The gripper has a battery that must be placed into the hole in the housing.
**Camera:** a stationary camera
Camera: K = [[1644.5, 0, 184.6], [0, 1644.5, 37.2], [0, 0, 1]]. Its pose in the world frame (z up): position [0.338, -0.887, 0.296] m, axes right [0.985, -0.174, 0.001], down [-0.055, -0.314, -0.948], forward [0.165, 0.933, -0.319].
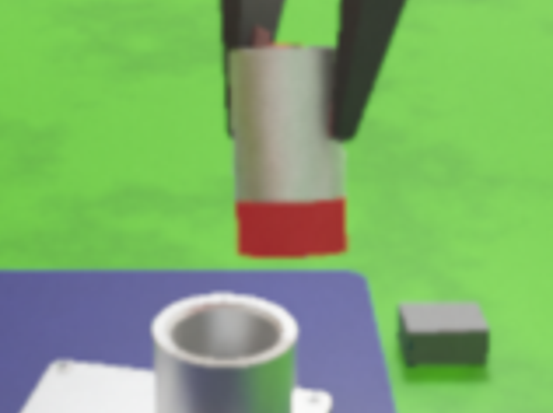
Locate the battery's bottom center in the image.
[292, 253]

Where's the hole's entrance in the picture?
[224, 329]

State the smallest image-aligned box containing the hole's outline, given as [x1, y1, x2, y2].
[169, 303, 279, 356]

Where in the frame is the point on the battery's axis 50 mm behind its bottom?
[285, 85]

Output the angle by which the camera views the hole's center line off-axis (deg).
61.4°

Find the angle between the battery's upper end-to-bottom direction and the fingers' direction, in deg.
17.4°

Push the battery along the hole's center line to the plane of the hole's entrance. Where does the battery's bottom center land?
[290, 333]

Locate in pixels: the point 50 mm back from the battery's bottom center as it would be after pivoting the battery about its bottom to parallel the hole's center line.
[296, 96]

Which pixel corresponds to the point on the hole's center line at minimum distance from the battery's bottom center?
[225, 250]

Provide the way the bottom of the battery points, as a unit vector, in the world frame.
[-0.02, -0.35, -0.94]

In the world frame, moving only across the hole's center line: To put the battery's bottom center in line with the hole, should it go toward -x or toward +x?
-x

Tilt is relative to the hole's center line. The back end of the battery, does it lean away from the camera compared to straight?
Yes

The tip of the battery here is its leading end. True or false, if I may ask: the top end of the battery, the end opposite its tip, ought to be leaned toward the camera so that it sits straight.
True

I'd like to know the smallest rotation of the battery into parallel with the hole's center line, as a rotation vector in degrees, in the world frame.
[21, -1, 0]

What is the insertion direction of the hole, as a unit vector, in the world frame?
[0.00, 0.00, -1.00]

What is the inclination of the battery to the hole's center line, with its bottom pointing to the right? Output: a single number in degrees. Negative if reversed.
3.2

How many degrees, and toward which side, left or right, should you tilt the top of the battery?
3.2 degrees, right
